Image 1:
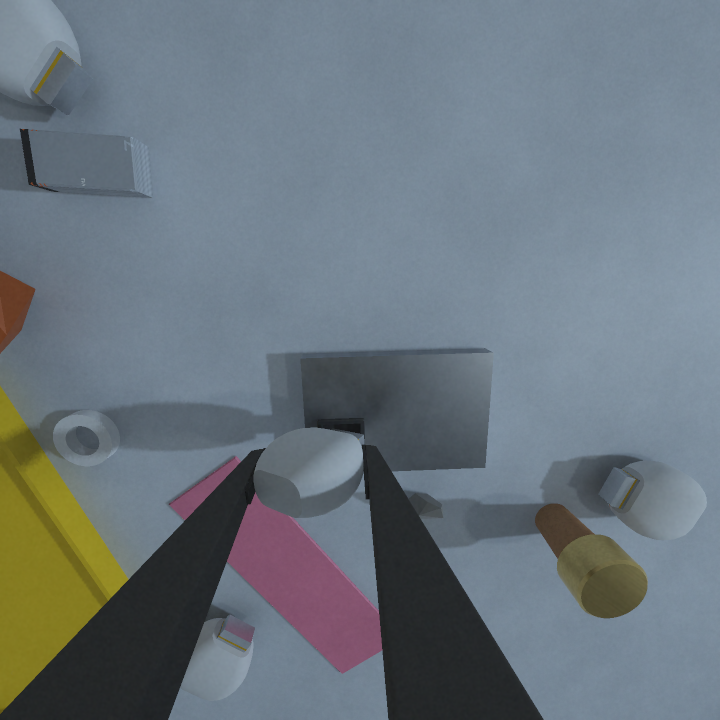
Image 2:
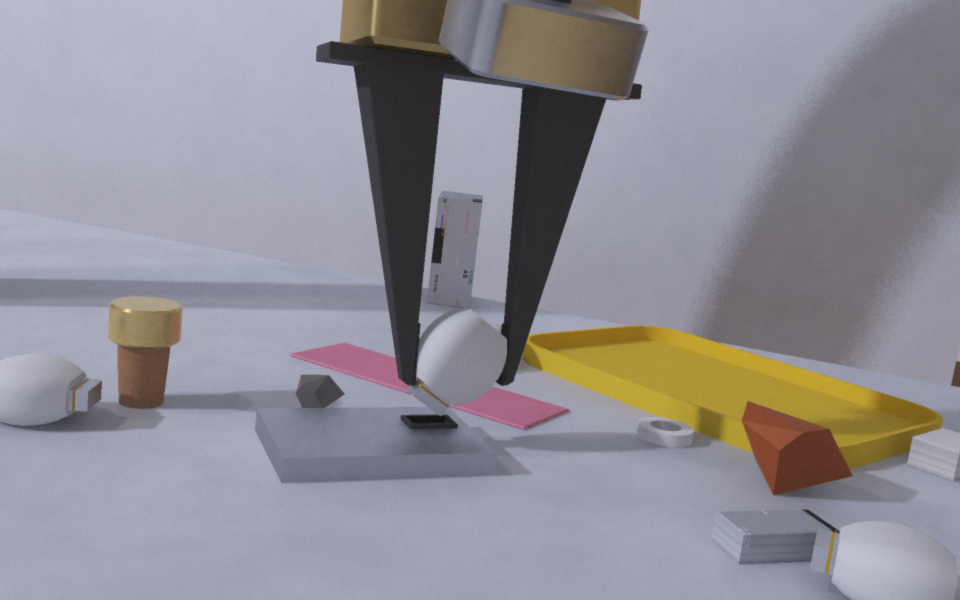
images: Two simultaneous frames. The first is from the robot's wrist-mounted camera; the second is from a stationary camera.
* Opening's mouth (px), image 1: [341, 433]
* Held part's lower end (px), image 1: [349, 439]
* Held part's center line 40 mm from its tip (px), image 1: [277, 492]
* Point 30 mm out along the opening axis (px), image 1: [339, 472]
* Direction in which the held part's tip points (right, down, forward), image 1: [0.54, -0.22, 0.81]
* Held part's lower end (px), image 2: [423, 403]
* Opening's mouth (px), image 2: [429, 419]
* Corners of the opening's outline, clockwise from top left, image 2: [406, 415], [445, 415], [452, 422], [413, 423]
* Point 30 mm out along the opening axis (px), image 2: [437, 346]
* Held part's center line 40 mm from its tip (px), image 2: [485, 323]
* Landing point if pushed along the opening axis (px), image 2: [421, 419]
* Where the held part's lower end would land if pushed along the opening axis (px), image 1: [349, 432]
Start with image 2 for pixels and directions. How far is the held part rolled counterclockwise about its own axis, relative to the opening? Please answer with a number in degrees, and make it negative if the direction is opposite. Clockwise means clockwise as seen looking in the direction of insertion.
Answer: 3.8
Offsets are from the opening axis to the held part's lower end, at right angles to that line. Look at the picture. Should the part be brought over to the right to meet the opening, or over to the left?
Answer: right
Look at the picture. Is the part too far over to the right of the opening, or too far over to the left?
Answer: left
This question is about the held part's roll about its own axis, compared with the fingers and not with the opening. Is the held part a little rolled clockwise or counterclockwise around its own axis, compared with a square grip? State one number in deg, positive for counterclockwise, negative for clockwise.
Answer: 4.0
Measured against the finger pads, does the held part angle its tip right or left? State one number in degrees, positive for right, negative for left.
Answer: -34.6
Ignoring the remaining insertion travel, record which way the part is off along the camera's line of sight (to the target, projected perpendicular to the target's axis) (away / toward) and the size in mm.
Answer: Toward, 1.7 mm
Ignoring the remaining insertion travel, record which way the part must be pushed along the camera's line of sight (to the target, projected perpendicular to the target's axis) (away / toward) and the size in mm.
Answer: Away, 1.7 mm
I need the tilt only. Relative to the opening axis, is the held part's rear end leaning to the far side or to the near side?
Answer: Far side
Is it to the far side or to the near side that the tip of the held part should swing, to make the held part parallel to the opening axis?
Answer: Far side
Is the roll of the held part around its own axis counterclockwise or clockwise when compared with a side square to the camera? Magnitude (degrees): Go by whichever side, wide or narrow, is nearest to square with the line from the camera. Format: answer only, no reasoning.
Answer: Counterclockwise, 30.2°
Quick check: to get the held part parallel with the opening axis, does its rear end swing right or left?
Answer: Left
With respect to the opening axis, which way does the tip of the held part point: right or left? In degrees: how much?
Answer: Left, 31.8°
